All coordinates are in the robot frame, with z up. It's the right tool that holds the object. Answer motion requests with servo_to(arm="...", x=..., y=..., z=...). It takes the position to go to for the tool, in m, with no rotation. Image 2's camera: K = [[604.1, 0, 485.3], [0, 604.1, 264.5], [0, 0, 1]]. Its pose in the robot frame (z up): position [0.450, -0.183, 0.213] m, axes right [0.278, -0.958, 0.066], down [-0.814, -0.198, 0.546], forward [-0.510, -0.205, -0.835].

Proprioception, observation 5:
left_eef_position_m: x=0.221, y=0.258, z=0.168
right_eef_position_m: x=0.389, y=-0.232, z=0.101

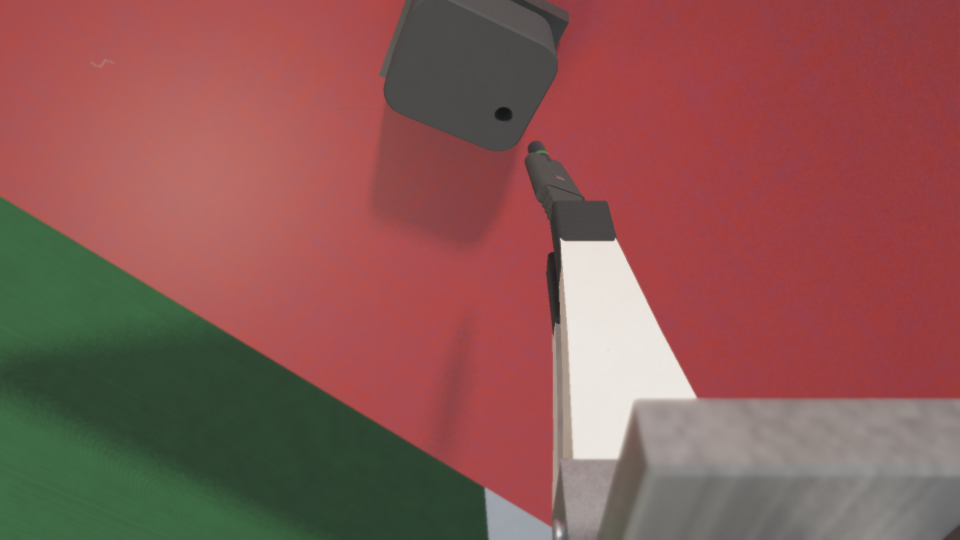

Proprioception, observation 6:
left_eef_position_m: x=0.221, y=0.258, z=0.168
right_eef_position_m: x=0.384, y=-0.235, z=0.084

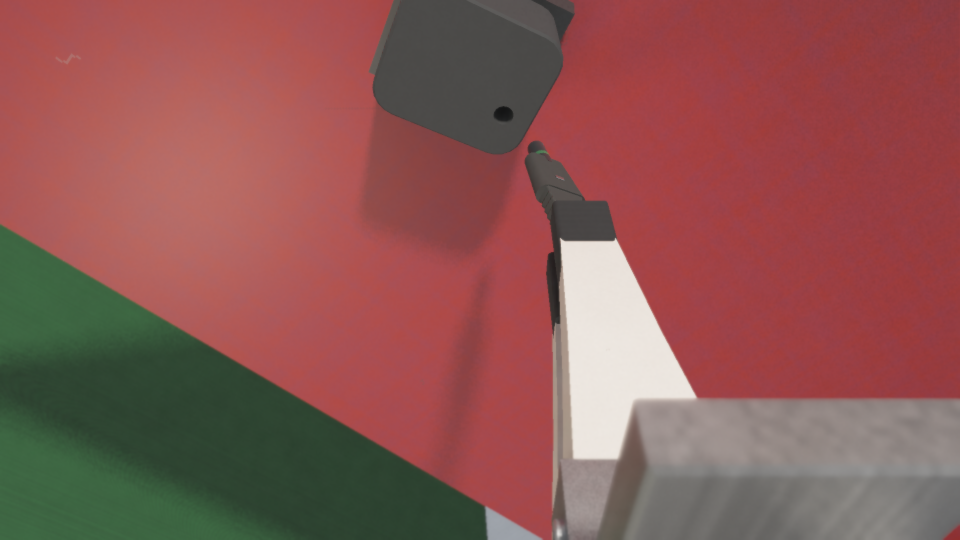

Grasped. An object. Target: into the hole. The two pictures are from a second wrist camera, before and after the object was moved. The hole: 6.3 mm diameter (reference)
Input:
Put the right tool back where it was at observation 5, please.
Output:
servo_to(arm="right", x=0.389, y=-0.232, z=0.101)
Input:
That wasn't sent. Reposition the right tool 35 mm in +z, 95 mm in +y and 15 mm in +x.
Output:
servo_to(arm="right", x=0.399, y=-0.140, z=0.119)
